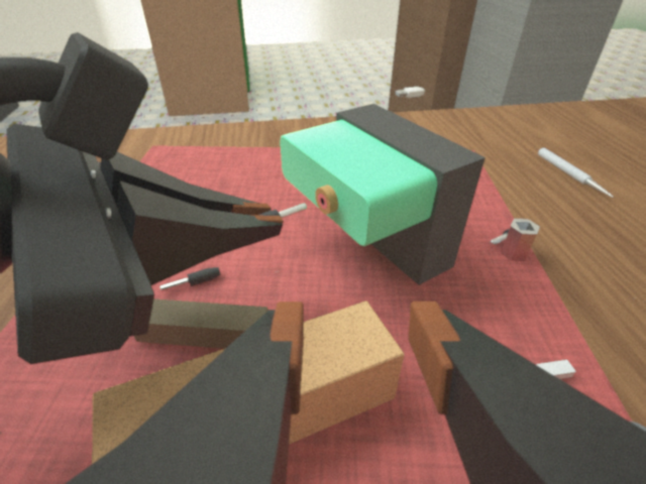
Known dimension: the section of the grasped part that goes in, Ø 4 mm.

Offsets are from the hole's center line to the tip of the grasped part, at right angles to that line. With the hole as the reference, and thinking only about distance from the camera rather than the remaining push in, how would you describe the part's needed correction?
Closer to the camera
